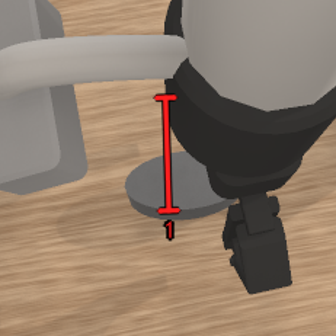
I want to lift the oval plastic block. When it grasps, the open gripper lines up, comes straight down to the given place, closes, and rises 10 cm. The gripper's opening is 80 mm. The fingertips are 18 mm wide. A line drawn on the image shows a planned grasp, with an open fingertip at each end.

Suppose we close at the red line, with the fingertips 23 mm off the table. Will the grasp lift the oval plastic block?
No
